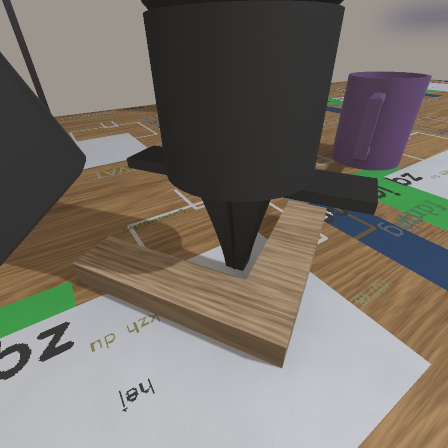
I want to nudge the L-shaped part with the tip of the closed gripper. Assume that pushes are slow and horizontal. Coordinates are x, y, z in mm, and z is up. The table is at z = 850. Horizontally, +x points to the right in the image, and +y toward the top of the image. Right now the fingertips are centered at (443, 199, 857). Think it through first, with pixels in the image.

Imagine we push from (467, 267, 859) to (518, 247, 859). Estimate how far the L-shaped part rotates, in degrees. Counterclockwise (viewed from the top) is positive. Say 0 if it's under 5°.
Center of mass: (232, 269)
Path: (262, 205) to (331, 217)
Looking along the push, its line passes 79 mm left of the center of mass.
Pushing on the left turns it clockwise.
Answer: -21
